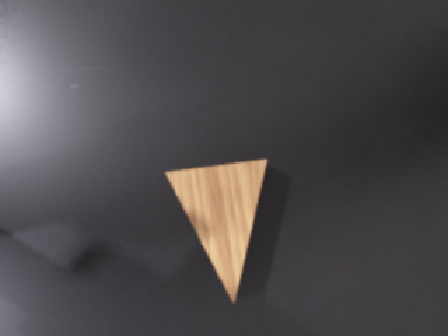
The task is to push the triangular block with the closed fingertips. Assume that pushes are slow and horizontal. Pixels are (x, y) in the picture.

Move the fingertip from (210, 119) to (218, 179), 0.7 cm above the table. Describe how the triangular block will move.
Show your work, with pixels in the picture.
In the picture, it goes mostly down.
The center of mass is at (223, 212).
The push's line passes through the center of mass.
Pushing down, through the center of mass, slides it with almost no turn.
Answer: It slides along with almost no turn.
